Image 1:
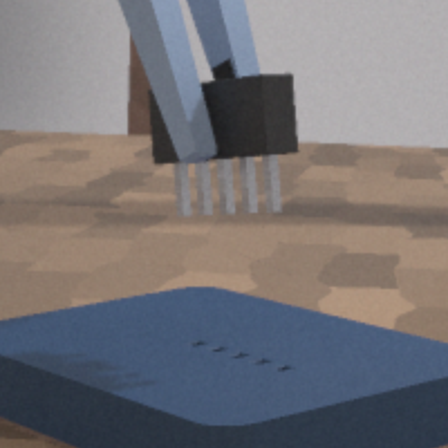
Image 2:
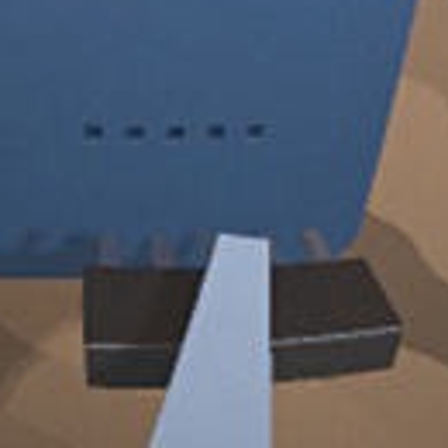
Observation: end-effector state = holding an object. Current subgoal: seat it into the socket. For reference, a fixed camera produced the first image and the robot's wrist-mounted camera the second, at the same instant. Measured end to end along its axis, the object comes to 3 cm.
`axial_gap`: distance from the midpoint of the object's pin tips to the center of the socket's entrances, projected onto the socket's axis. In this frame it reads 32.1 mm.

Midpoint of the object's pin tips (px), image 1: (227, 214)
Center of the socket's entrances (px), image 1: (238, 355)
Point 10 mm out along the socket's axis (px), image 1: (237, 311)
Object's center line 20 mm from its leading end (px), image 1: (221, 125)
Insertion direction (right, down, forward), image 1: [0.03, 0.99, 0.11]
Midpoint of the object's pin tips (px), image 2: (211, 239)
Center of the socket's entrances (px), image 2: (175, 134)
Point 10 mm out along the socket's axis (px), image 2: (189, 163)
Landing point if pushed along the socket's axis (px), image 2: (162, 134)
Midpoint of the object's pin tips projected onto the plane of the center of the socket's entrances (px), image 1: (231, 353)
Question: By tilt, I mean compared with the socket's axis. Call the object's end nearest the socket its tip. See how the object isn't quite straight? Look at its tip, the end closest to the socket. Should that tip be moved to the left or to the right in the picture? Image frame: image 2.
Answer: Left
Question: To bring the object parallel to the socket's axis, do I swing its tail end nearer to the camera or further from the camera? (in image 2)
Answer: Further
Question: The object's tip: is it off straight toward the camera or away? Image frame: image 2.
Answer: Away, by 6°.
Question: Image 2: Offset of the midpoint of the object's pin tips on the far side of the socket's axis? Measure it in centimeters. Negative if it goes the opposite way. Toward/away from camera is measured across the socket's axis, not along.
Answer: -0.1
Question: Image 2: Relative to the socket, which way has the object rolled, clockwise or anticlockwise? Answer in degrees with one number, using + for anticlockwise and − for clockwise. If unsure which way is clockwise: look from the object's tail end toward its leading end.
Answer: 3
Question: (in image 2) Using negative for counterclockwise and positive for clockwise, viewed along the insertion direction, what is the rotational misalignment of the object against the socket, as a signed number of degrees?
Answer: -3°
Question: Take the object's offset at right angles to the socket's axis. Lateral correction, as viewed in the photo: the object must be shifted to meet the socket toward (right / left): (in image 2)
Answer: Right
